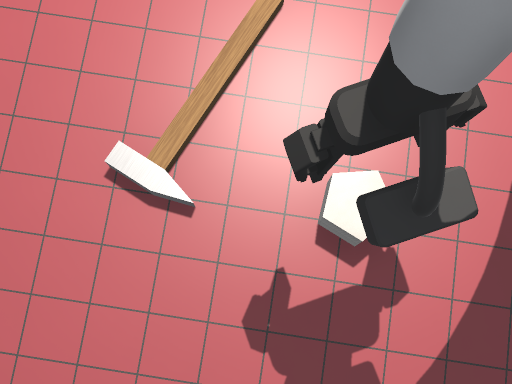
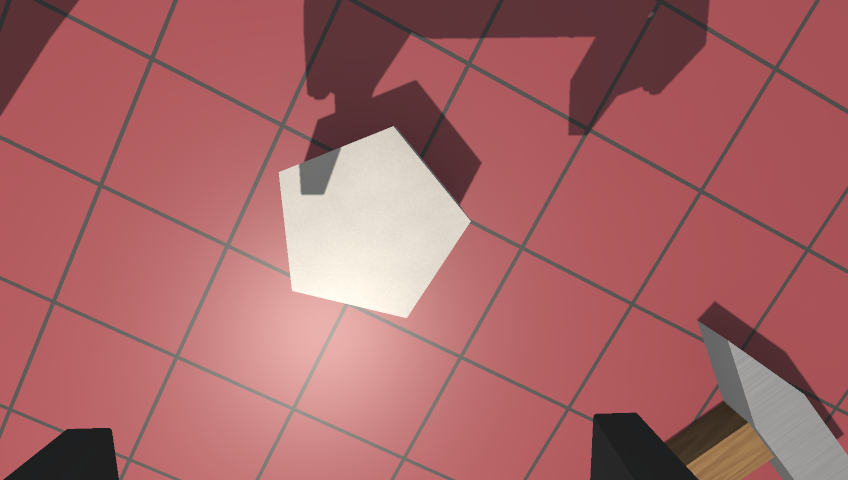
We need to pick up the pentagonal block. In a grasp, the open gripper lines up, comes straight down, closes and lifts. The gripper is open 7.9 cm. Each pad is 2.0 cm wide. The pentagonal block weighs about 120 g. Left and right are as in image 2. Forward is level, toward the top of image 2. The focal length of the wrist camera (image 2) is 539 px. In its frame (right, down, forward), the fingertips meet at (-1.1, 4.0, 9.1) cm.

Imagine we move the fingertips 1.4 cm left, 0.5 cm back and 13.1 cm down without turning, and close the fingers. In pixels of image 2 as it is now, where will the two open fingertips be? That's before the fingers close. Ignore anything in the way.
(256, 287) and (451, 283)

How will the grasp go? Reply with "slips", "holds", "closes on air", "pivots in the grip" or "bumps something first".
holds
